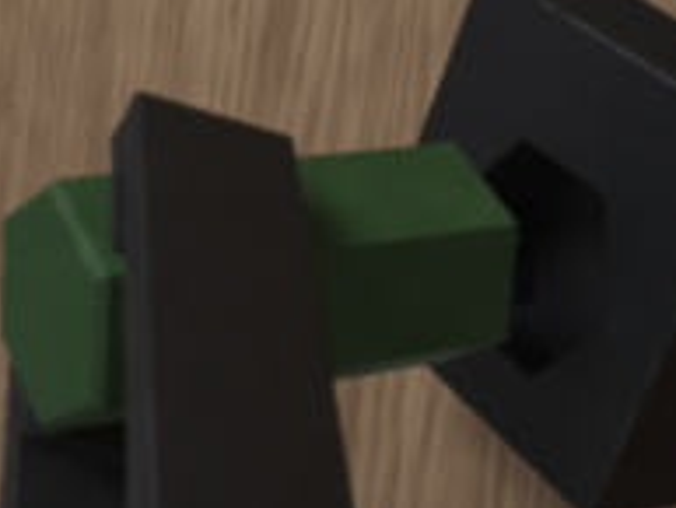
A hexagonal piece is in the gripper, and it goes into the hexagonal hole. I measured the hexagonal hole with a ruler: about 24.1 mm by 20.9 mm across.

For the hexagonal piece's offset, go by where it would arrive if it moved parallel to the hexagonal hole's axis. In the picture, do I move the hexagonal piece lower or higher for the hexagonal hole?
Move it lower in the picture.

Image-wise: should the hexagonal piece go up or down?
Down

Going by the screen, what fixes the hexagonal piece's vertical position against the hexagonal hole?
Bring it lower

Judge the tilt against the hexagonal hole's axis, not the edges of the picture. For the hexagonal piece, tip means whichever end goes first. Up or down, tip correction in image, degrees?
Down 3.8°

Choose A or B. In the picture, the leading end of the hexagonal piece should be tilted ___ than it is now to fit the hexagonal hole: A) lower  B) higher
A

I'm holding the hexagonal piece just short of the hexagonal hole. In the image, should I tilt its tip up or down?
Down

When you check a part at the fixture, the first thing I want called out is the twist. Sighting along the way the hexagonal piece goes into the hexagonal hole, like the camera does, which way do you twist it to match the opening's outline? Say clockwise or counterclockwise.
counterclockwise

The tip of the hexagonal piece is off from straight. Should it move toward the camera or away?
away

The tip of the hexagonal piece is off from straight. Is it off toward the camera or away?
toward

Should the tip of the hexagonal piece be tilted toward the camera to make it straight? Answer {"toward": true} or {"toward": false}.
{"toward": false}
